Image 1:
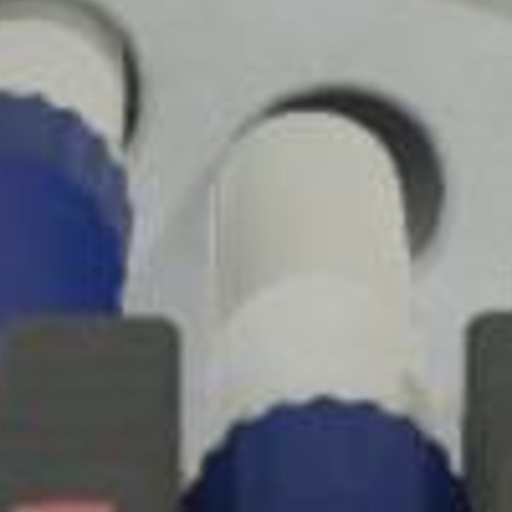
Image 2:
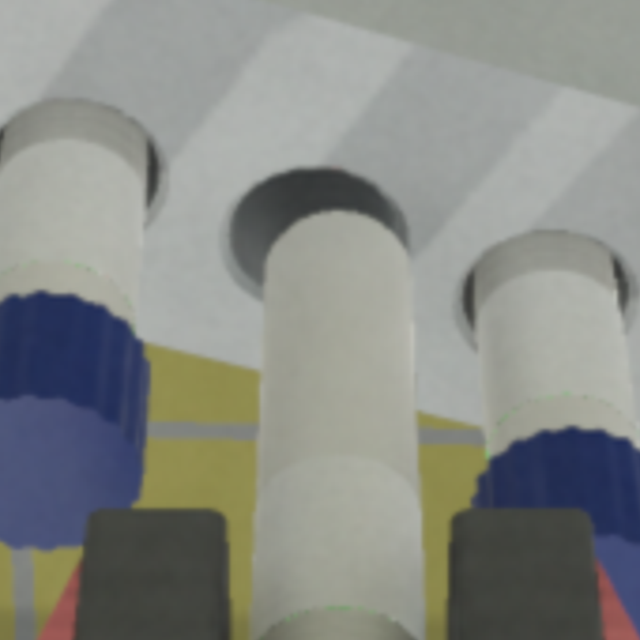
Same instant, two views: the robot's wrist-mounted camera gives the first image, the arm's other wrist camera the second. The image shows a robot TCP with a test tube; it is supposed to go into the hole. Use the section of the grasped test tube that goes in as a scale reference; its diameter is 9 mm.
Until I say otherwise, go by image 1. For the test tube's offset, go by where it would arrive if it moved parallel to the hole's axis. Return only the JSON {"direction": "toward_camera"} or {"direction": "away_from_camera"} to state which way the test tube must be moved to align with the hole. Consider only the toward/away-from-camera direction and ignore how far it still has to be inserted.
{"direction": "away_from_camera"}
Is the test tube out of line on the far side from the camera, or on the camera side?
On the camera side, 0.7 mm.
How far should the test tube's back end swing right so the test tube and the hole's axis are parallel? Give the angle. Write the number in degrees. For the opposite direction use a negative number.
-0.5
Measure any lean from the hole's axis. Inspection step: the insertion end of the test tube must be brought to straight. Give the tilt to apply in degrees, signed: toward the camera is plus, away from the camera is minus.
-1.7°
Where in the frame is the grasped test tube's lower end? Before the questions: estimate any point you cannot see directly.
(306, 193)
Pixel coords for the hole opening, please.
(336, 197)
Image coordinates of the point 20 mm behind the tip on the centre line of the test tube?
(315, 349)
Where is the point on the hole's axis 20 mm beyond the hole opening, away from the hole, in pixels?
(344, 338)
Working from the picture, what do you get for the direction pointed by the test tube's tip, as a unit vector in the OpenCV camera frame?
[-0.10, -0.28, 0.95]
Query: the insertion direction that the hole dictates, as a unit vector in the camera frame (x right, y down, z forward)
[-0.09, -0.25, 0.96]
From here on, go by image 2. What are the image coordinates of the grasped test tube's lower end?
(338, 264)
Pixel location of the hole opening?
(313, 241)
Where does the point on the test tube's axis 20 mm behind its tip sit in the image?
(337, 480)
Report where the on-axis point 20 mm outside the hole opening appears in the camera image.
(314, 461)
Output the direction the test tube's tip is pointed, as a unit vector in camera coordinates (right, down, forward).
[0.00, -0.58, 0.82]
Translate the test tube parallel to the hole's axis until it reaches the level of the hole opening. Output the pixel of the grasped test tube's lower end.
(337, 249)
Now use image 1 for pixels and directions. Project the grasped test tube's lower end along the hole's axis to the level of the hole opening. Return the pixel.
(305, 184)
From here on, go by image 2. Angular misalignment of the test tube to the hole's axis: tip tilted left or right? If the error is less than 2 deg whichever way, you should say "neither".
neither
